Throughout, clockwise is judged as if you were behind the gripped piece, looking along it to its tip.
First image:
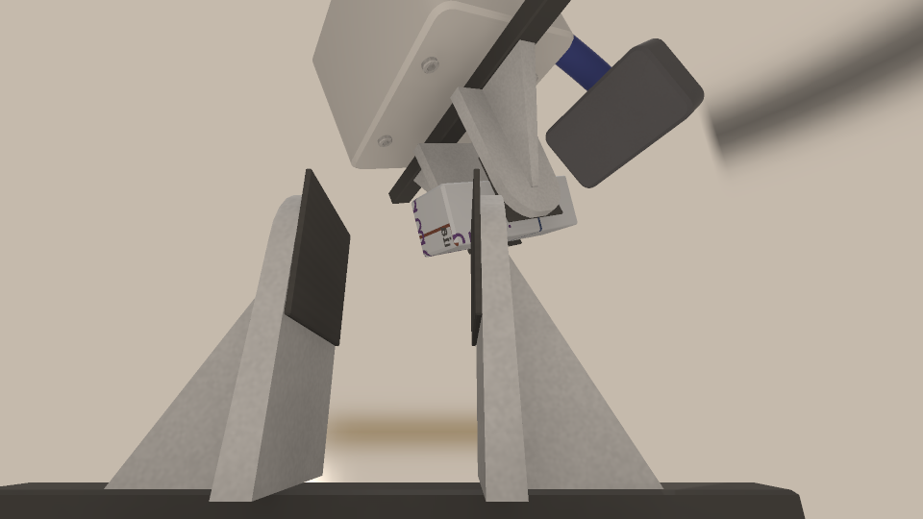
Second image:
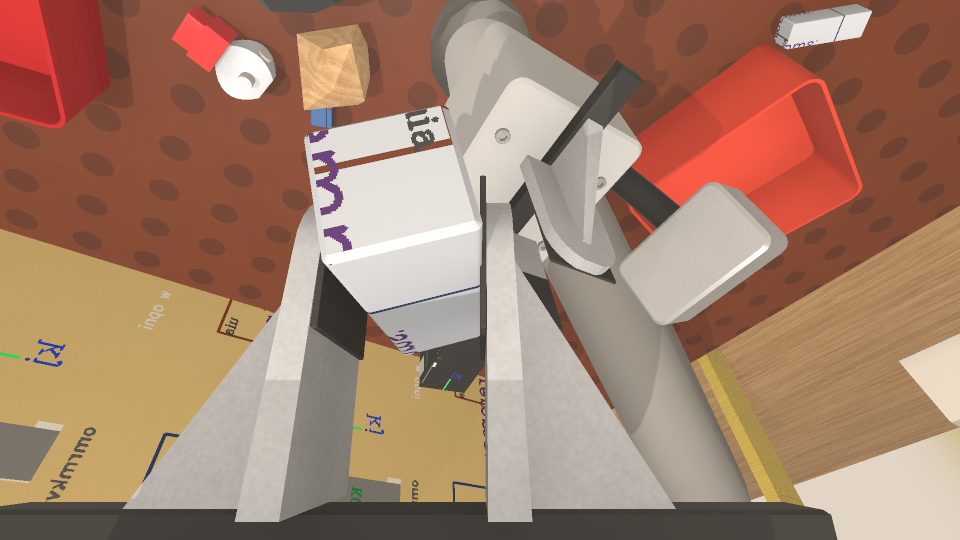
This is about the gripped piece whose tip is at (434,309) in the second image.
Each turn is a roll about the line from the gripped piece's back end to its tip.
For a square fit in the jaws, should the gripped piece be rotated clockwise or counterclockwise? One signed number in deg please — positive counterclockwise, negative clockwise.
-15
